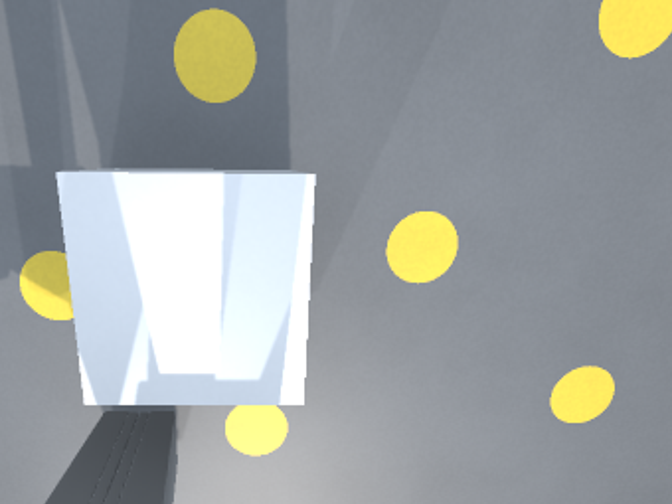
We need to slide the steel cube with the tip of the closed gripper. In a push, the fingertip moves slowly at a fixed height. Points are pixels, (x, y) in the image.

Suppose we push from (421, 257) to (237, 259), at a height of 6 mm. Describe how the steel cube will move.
It slides along with almost no turn.
